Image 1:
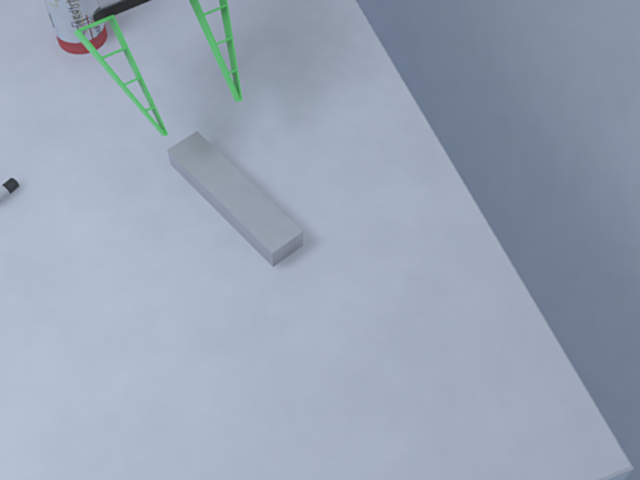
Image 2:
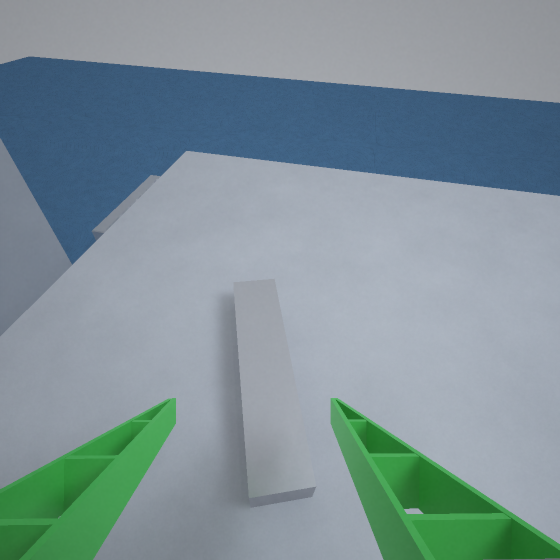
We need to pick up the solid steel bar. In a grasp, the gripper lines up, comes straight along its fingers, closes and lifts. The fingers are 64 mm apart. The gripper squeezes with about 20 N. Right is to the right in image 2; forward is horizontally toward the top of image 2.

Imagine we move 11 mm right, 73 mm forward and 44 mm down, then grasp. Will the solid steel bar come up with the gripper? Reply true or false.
true

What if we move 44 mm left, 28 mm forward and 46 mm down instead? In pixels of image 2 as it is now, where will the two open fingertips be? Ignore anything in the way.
[126, 394] and [238, 394]

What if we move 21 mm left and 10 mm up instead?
[117, 399] and [281, 399]
